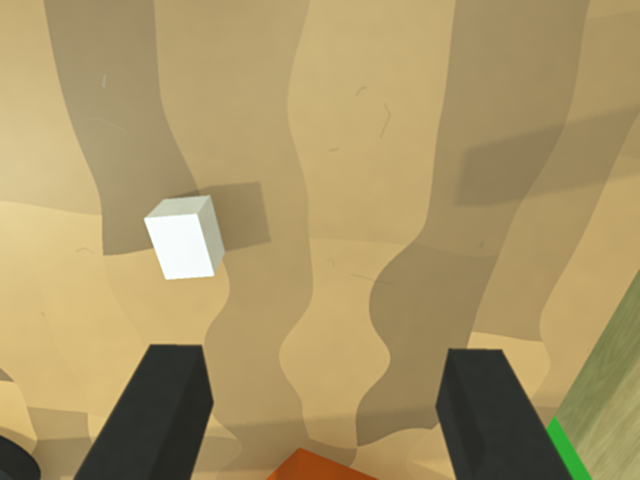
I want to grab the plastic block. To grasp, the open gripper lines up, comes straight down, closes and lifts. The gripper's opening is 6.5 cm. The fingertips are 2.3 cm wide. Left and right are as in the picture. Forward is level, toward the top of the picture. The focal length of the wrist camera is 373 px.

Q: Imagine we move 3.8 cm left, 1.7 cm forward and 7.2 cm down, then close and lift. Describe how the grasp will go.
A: A finger hits the plastic block on the way in.

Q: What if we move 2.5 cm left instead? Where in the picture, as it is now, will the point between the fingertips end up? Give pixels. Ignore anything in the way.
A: (234, 373)

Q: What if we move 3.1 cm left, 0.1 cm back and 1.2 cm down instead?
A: (223, 344)

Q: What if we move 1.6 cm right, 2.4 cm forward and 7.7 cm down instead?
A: (364, 193)

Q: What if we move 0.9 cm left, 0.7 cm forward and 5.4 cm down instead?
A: (301, 254)

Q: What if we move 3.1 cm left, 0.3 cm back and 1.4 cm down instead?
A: (228, 345)

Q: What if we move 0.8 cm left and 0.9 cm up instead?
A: (294, 402)

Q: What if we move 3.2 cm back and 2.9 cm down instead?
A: (324, 373)
